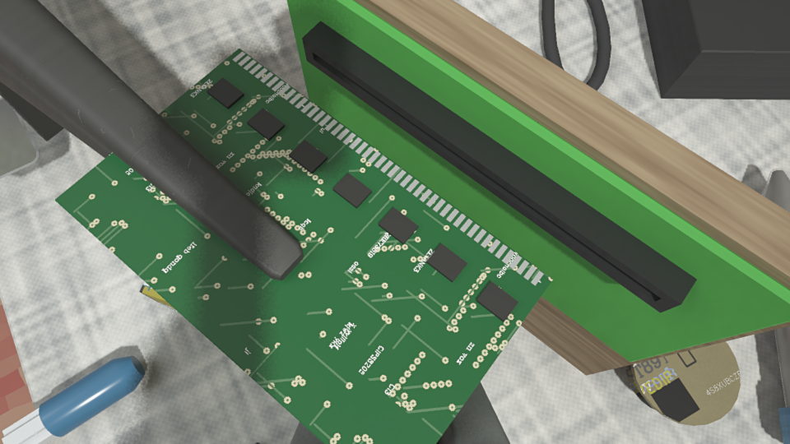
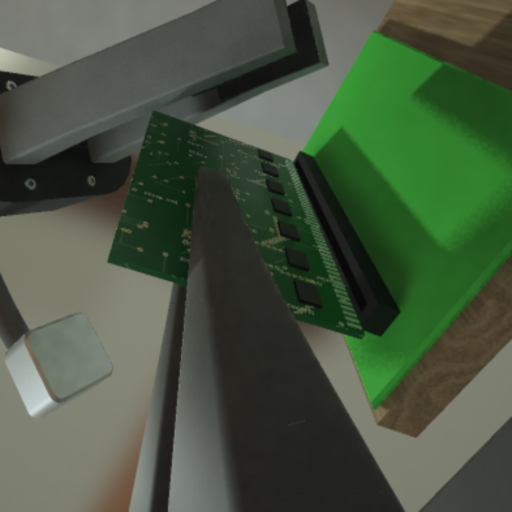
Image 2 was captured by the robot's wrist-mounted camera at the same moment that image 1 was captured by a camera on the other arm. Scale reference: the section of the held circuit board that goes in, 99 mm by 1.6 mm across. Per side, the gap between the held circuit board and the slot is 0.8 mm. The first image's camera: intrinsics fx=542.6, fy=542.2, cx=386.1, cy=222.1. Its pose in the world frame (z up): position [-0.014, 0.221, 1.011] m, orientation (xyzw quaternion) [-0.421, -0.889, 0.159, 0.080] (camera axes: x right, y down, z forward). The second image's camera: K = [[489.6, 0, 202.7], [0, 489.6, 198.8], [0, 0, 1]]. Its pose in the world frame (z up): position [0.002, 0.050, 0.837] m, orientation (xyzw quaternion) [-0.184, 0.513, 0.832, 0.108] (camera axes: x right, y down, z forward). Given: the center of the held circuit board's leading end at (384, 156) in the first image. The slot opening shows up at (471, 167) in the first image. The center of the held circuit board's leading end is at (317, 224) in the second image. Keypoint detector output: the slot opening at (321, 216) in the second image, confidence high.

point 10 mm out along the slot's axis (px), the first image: (445, 197)
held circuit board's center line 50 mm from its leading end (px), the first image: (238, 308)
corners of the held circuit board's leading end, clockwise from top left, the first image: (246, 53), (543, 272), (541, 274), (247, 57)
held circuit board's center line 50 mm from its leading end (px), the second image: (164, 172)
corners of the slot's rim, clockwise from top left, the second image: (298, 159), (366, 301), (359, 309), (294, 165)
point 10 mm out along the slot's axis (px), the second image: (296, 205)
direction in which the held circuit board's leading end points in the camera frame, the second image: [0.93, 0.31, 0.17]
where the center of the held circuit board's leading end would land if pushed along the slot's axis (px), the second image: (341, 234)
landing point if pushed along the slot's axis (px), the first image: (407, 131)
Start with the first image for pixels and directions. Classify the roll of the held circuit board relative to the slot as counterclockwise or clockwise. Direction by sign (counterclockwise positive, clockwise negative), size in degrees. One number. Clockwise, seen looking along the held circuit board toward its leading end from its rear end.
-1
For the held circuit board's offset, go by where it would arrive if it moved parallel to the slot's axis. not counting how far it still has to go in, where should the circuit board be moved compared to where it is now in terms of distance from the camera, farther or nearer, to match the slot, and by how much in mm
nearer, 9 mm
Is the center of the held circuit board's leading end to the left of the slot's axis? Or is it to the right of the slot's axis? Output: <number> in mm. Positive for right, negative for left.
-18
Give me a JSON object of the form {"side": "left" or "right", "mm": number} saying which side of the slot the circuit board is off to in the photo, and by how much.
{"side": "left", "mm": 18}
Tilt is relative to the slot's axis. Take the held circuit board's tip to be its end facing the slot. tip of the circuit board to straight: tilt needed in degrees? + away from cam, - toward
-4°
